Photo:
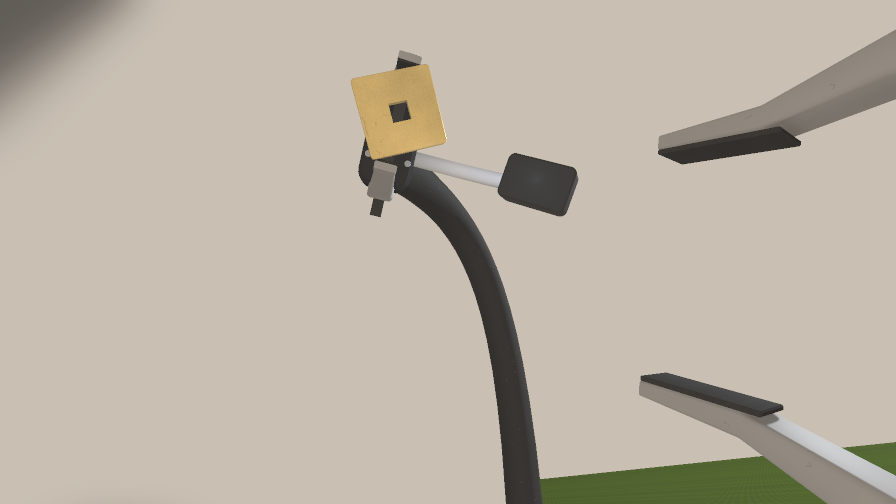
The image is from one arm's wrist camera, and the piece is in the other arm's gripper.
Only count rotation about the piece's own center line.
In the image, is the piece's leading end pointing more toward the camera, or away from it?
toward
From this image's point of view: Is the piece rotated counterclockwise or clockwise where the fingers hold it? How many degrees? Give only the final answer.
28° counterclockwise
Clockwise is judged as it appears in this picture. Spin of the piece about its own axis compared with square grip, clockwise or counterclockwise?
counterclockwise
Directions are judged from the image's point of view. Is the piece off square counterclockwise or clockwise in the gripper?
counterclockwise
